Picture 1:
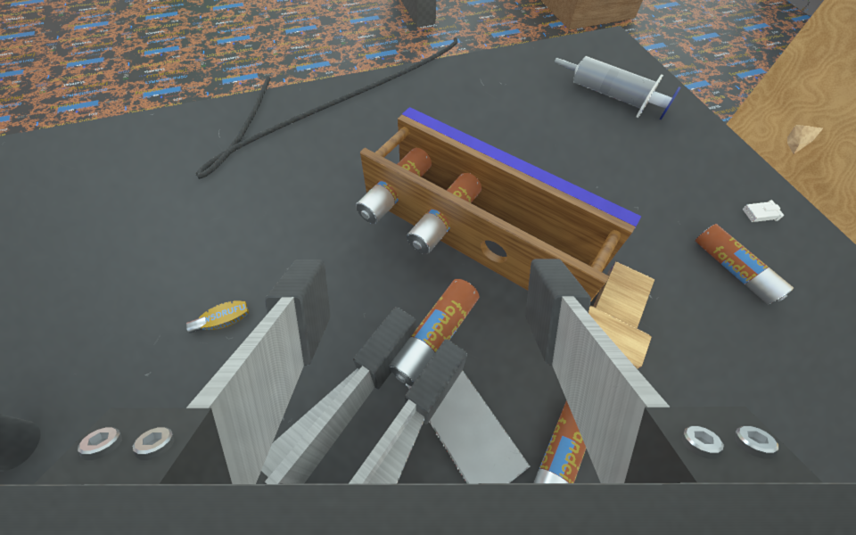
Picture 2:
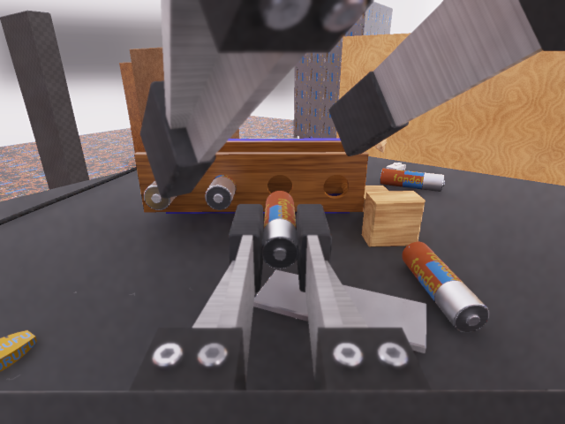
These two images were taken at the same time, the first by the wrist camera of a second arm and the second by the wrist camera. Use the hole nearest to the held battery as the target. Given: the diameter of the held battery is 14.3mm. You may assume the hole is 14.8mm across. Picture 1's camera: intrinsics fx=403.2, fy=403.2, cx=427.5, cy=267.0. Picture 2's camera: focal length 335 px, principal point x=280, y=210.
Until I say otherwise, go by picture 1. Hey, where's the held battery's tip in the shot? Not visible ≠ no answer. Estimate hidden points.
x=466, y=289
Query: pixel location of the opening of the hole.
x=493, y=251
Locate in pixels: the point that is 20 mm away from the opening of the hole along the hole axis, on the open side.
x=472, y=280
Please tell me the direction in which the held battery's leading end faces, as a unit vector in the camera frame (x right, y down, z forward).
[0.57, -0.69, 0.44]
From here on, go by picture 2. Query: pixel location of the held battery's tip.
x=279, y=203
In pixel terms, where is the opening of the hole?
x=279, y=186
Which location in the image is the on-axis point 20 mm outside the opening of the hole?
x=279, y=199
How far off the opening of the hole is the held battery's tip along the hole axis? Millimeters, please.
25.5 mm
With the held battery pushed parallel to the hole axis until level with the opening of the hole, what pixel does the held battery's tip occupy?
x=279, y=187
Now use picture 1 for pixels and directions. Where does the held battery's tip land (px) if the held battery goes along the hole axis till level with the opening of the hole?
x=493, y=251
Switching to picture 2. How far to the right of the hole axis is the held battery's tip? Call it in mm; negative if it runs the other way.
0.0
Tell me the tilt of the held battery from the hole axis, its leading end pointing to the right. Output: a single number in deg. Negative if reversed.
0
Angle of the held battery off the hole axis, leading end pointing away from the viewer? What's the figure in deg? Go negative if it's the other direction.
0
